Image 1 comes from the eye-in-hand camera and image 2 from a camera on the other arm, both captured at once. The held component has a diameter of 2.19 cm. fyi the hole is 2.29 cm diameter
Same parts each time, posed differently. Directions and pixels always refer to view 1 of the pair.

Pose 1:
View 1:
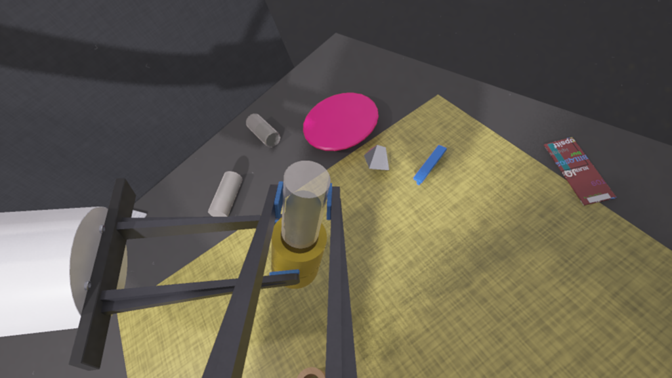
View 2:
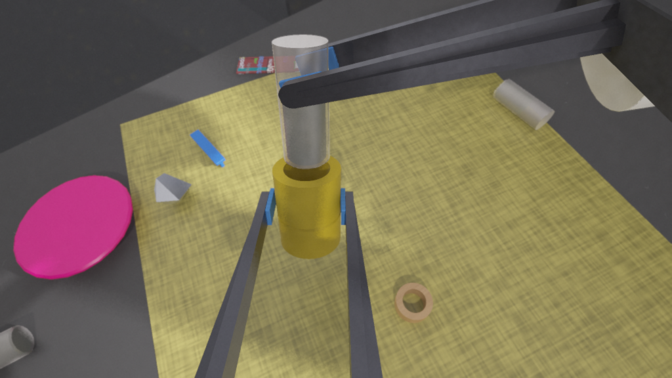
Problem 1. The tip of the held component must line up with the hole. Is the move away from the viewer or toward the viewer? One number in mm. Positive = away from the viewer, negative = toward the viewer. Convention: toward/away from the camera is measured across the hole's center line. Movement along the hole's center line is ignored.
0
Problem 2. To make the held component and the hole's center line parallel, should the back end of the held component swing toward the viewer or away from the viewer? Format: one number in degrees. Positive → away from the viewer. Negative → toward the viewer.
0
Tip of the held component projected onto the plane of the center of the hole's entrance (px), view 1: (299, 236)

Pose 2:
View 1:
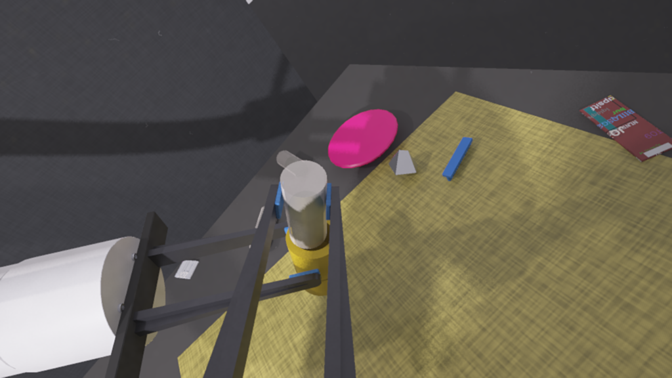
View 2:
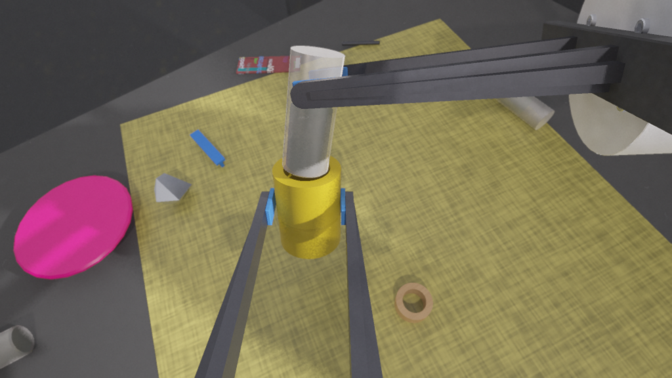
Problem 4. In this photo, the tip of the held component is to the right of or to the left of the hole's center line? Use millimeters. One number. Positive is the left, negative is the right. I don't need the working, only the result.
+3
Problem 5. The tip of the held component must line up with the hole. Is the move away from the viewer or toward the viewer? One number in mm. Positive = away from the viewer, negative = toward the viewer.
-1
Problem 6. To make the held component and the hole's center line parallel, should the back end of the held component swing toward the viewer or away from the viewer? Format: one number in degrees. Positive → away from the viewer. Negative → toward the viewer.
+8
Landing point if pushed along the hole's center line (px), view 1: (308, 234)

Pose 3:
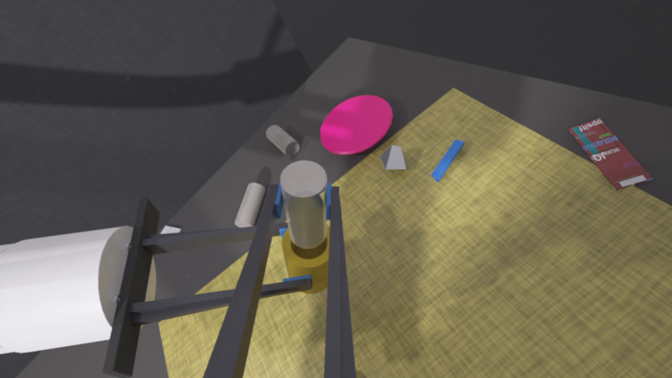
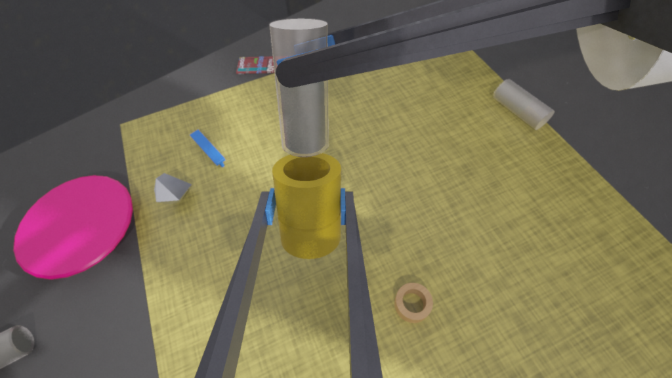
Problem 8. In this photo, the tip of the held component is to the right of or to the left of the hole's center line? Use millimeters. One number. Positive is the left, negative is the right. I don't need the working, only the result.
0
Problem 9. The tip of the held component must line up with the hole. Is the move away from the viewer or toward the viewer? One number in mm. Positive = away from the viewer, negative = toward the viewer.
0
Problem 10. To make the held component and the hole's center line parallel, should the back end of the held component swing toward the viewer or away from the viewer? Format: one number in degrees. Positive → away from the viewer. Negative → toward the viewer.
0
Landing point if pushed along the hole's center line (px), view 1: (309, 242)

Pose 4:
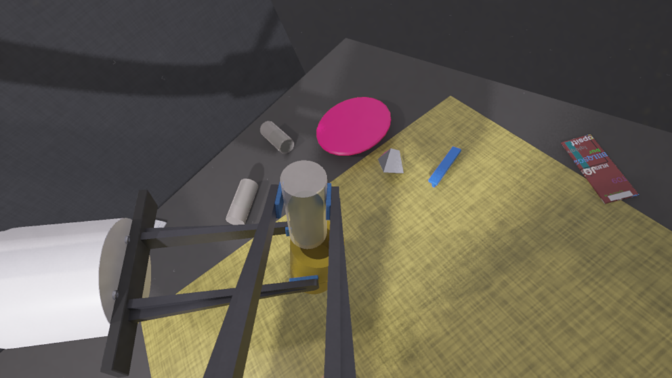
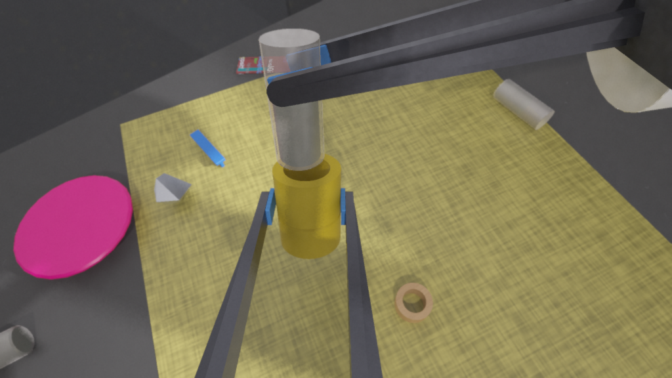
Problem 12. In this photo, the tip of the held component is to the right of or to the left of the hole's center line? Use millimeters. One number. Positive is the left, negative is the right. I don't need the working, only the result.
+6
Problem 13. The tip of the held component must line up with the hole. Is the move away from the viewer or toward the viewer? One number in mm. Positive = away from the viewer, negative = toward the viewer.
-1
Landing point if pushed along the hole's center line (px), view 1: (307, 240)
